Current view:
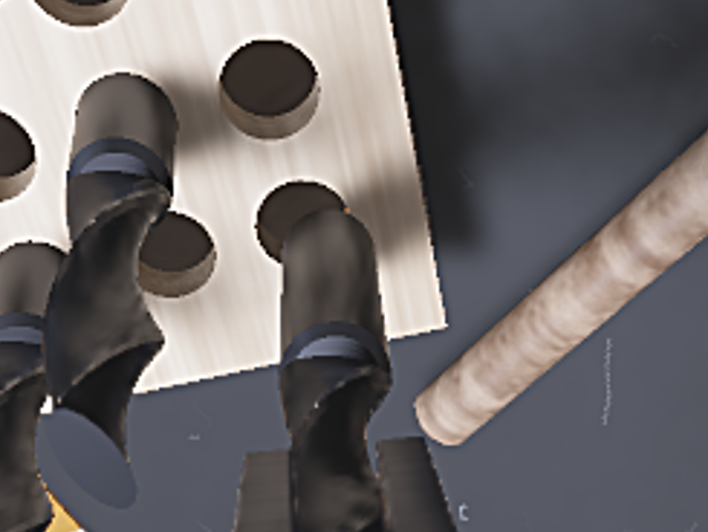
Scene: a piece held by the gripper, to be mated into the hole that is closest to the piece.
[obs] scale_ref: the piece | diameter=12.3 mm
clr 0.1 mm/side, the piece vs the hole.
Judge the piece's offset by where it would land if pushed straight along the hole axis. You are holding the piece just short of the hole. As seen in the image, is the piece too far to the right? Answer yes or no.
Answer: Yes
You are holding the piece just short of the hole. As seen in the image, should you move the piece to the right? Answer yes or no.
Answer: No
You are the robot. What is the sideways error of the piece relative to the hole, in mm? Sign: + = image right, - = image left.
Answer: +3.0 mm
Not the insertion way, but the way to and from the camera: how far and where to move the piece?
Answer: 3.2 mm closer to the camera
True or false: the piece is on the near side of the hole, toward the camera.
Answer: False
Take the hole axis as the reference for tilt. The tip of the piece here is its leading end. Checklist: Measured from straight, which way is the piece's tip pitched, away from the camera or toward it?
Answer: The tip is pitched 10° away from the camera.
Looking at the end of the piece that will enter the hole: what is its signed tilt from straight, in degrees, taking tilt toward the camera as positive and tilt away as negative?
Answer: -10°
